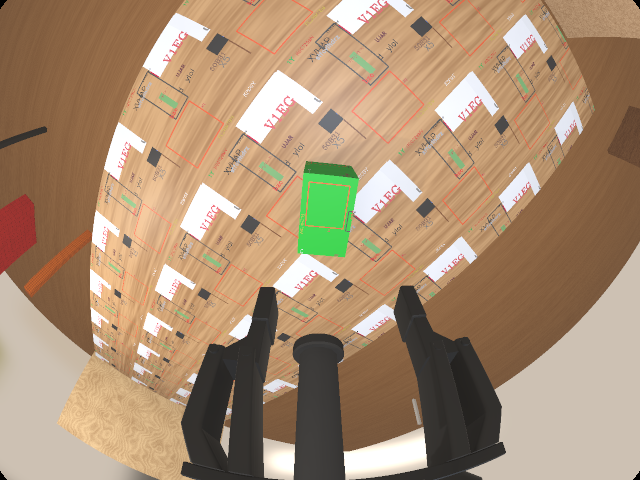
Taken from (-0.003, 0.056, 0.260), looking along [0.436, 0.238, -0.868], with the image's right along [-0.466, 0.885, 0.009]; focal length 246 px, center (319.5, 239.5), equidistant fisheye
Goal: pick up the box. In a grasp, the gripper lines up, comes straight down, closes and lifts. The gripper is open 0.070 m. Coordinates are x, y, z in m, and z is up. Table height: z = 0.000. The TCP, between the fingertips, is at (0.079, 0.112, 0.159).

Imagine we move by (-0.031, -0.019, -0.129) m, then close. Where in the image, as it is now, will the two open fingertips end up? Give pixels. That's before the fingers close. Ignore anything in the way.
(290, 177) and (362, 177)

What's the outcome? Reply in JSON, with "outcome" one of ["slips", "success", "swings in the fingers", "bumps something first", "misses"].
{"outcome": "success"}

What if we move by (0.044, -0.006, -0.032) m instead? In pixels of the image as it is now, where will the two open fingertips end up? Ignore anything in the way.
(255, 305) and (344, 306)

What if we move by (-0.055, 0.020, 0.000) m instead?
(357, 242) and (477, 242)

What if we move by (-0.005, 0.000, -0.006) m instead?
(281, 289) and (398, 287)

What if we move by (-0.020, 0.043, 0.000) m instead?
(359, 303) and (462, 296)

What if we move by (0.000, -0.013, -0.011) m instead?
(260, 280) and (375, 280)

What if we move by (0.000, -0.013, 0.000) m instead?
(256, 293) and (379, 293)

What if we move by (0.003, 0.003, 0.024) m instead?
(275, 338) and (407, 334)

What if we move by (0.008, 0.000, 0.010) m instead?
(269, 321) and (391, 320)
